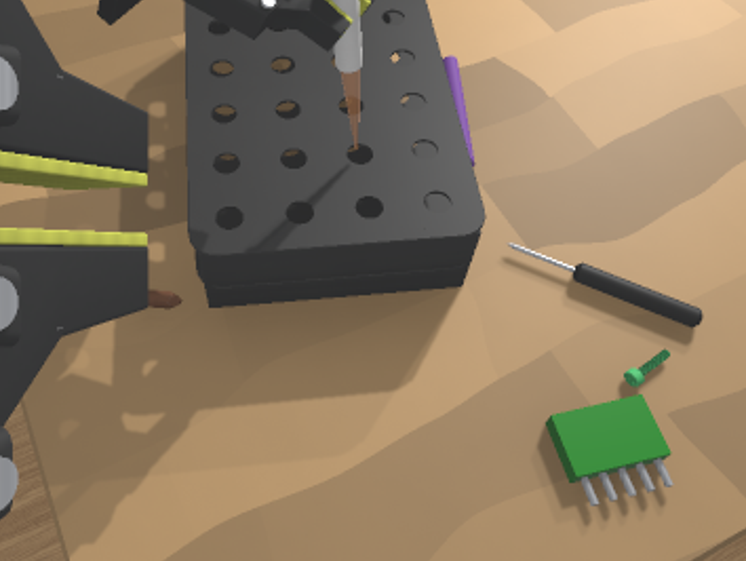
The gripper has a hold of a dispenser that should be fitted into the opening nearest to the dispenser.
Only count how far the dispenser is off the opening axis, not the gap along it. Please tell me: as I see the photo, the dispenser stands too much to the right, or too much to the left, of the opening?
Too much to the left
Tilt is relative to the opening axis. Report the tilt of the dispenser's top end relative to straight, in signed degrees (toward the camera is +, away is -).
-2°
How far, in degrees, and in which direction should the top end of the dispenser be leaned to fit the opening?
7° to the right
